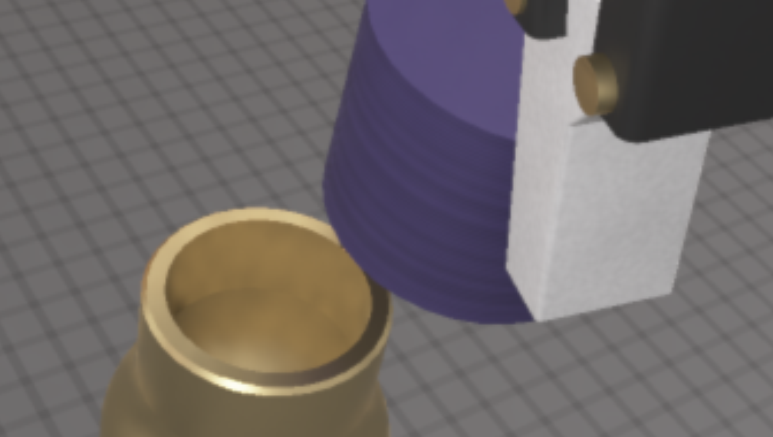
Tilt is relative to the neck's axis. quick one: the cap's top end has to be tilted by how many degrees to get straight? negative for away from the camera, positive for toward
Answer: -6°
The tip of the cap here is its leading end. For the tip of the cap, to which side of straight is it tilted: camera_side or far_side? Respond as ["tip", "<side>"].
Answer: ["tip", "far_side"]
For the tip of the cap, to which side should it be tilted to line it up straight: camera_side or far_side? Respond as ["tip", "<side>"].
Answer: ["tip", "camera_side"]
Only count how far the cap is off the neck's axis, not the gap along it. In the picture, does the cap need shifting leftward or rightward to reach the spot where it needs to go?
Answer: It needs shifting leftward.
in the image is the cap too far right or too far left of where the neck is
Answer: too far right
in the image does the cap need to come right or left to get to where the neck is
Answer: left
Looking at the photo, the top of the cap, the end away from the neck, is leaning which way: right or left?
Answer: right
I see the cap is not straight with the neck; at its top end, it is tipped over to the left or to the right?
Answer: It is tipped to the right.
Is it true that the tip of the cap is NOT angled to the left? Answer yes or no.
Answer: no
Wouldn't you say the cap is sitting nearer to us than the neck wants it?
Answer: No
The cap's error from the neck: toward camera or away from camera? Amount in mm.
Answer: Away from camera, 12.3 mm.
